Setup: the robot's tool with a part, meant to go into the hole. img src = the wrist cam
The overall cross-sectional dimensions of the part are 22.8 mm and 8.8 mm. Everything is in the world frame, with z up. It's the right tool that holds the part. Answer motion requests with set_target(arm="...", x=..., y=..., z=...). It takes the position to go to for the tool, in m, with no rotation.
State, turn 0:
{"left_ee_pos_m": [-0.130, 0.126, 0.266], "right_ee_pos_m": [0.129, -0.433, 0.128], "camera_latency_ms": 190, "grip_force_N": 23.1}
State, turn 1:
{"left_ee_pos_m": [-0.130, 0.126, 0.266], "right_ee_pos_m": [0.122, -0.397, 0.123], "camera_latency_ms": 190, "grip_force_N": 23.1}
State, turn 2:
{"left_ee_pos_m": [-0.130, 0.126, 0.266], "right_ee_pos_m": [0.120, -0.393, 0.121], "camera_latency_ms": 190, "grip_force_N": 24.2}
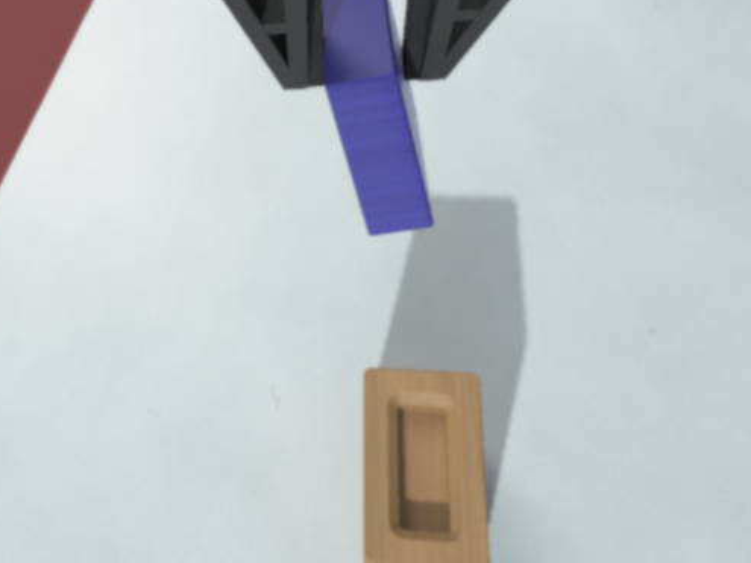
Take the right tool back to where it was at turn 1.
set_target(arm="right", x=0.122, y=-0.397, z=0.123)

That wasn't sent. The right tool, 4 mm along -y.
set_target(arm="right", x=0.120, y=-0.397, z=0.121)
